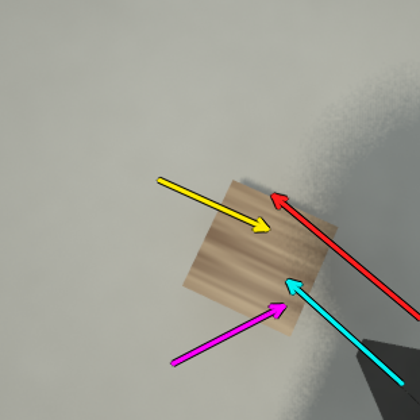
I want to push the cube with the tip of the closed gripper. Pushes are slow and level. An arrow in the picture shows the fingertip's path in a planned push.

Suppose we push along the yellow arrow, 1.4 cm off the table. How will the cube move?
It slides, and turns clockwise by about 20° (seen from above).
